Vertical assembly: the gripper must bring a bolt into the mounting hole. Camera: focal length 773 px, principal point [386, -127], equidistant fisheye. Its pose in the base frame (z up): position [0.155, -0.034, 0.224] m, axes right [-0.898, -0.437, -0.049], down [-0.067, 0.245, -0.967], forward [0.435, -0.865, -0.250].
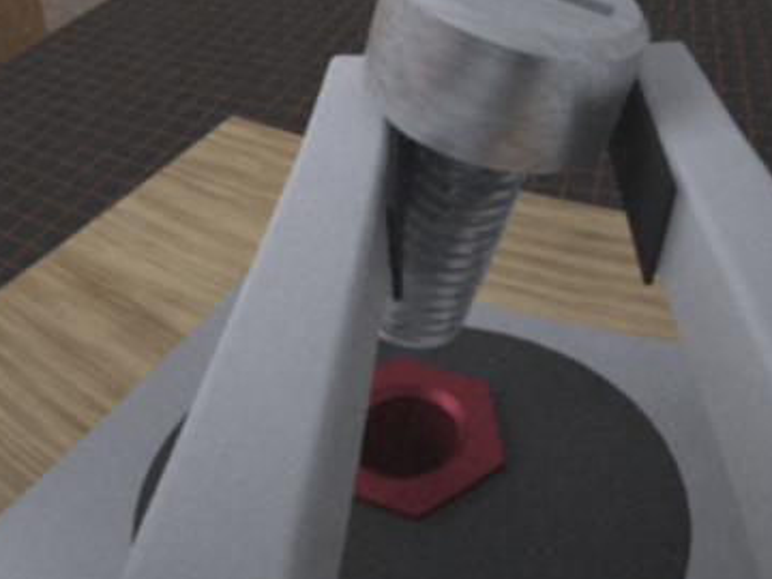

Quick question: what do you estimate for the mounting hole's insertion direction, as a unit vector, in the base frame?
[0.00, 0.00, -1.00]
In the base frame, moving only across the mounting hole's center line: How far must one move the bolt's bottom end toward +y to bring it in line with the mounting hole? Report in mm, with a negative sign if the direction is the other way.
5.5
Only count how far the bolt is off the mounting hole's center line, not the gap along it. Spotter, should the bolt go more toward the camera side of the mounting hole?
Yes
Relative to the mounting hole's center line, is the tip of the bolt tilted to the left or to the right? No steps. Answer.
Left
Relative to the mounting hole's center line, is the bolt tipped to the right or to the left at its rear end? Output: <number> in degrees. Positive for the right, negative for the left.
16
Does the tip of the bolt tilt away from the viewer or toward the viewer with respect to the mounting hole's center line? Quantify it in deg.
0°
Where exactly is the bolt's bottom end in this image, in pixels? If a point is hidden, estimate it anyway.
[409, 311]
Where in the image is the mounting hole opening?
[405, 429]
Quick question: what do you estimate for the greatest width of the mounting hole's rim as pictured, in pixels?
107 px
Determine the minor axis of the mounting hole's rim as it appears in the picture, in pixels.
81 px
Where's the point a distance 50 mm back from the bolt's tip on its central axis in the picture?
[493, 78]
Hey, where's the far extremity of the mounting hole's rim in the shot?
[403, 390]
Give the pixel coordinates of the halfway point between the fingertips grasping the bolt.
[509, 101]
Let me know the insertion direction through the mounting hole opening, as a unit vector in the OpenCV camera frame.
[0.05, 0.97, 0.25]
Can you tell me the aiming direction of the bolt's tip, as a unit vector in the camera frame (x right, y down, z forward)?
[-0.23, 0.94, 0.25]
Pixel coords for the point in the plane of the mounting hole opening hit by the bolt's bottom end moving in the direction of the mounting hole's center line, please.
[413, 409]
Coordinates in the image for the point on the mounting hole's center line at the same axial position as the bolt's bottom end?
[399, 332]
